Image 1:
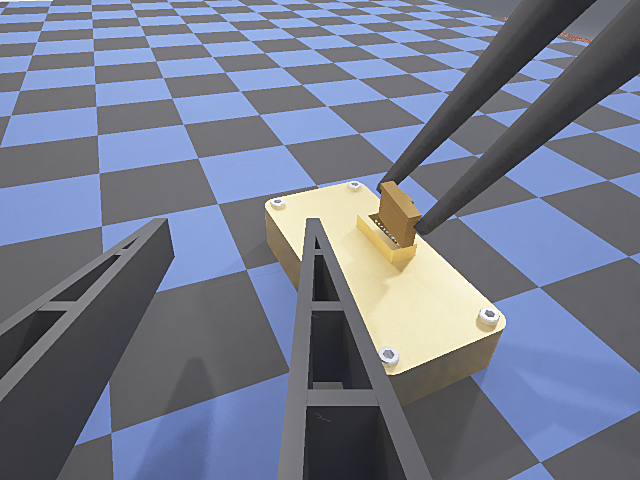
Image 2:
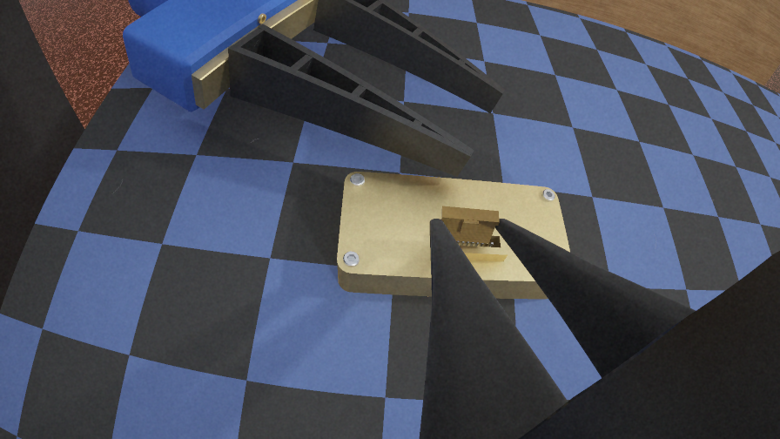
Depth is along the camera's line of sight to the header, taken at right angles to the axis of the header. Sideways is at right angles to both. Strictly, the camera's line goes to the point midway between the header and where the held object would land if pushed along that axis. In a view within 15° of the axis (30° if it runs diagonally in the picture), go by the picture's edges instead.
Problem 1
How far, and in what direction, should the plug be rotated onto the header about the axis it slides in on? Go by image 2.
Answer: 5 degrees counterclockwise
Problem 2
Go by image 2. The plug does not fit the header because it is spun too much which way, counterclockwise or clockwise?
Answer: clockwise
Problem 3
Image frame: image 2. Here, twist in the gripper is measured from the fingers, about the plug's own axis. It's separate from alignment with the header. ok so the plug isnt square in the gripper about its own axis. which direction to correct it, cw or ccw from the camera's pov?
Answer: ccw
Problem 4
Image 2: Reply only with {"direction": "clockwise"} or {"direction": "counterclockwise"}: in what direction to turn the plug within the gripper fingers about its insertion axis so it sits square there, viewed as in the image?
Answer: {"direction": "counterclockwise"}
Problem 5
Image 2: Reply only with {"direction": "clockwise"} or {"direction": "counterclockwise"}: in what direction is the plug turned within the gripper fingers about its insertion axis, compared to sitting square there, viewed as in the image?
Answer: {"direction": "clockwise"}
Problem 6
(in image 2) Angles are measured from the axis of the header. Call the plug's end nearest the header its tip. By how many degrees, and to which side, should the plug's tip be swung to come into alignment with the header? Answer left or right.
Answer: 6 degrees, left
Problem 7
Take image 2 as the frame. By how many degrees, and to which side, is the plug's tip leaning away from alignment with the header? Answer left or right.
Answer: 6 degrees, right
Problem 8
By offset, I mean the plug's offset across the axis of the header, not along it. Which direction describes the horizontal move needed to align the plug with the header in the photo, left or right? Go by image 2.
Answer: Right
